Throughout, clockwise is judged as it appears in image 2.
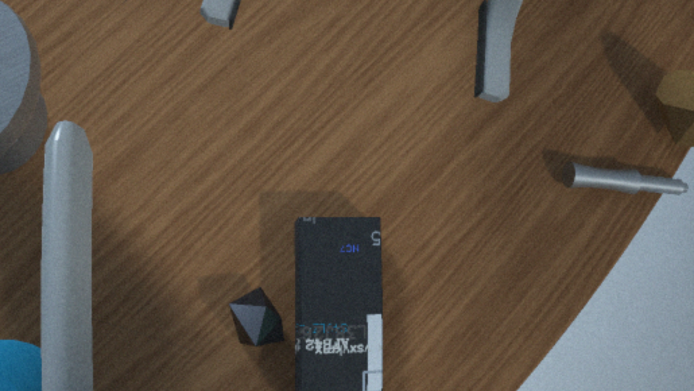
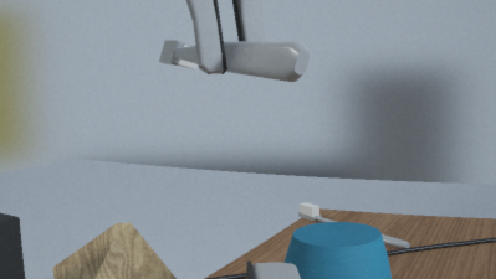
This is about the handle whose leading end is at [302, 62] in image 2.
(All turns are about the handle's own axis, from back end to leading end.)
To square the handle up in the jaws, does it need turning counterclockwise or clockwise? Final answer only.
counterclockwise
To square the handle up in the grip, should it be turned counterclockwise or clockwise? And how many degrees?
counterclockwise, 17°
